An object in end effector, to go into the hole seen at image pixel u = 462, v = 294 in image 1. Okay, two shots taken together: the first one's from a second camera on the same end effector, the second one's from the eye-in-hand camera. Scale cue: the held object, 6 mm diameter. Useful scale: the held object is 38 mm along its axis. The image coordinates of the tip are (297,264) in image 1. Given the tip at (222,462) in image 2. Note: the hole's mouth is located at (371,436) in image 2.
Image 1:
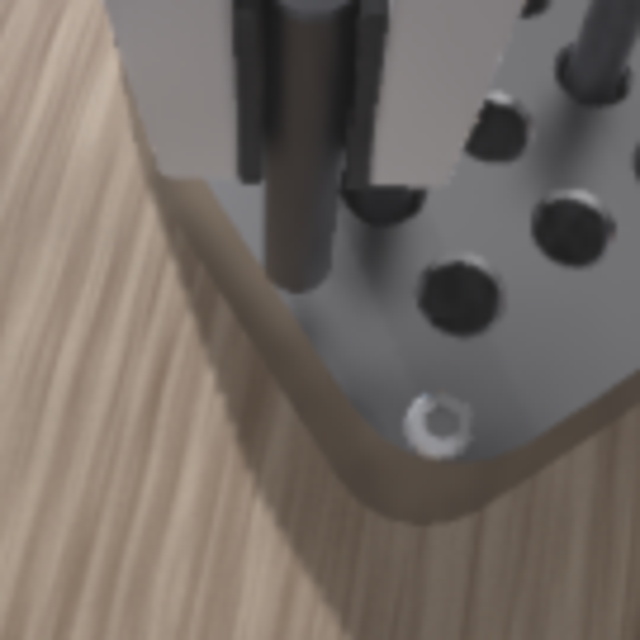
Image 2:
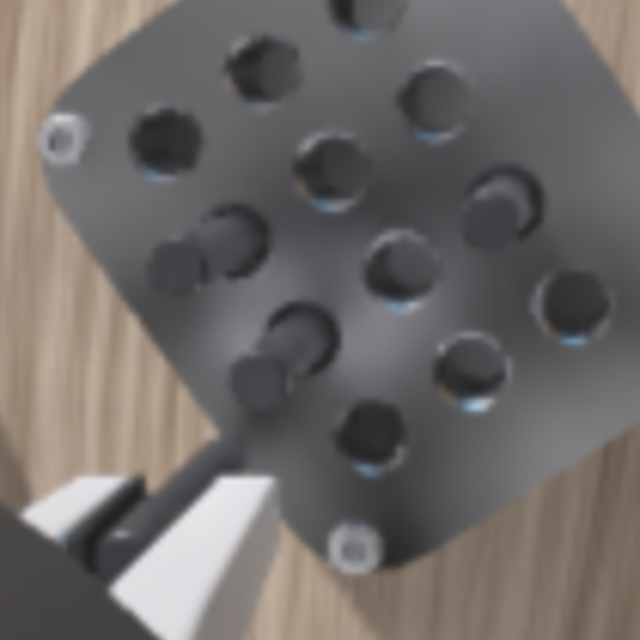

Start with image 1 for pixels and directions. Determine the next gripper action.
Shift the object 15.4 mm to the right and 3.7 mm away from the viewer. Then slide it straight in.
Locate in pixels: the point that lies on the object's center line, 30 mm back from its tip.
(308,59)
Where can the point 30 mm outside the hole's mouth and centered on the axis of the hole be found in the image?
(519,125)
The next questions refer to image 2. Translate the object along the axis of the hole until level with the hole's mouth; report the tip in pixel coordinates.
(238,446)
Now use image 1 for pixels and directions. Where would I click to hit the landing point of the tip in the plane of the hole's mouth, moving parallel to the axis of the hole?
(296,299)
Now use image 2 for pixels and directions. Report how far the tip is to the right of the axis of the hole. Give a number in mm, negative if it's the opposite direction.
-15.8
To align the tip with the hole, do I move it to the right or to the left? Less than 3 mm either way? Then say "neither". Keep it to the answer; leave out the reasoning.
right
